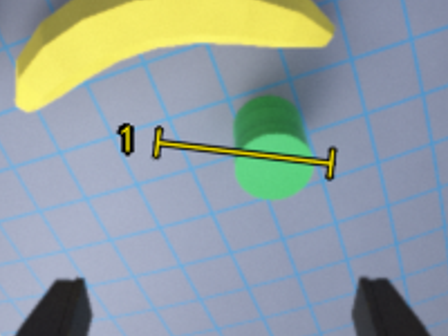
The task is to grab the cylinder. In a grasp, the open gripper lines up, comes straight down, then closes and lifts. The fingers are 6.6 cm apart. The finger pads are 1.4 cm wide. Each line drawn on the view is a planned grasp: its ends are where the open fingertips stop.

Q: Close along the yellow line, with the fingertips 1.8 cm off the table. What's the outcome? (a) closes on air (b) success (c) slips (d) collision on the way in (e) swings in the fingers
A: b
